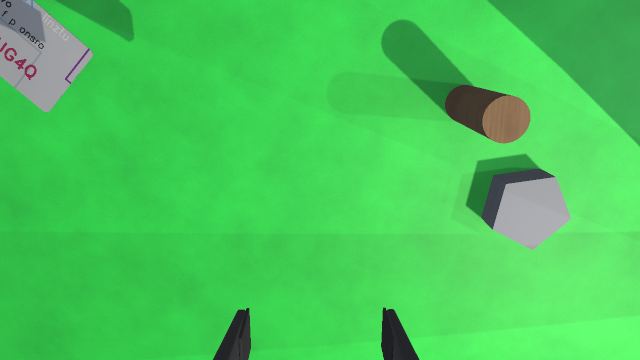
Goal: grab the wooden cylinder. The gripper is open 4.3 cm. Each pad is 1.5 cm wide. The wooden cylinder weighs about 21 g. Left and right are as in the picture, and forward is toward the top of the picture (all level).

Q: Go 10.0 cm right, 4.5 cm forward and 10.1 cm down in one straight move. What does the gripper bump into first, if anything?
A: Nothing
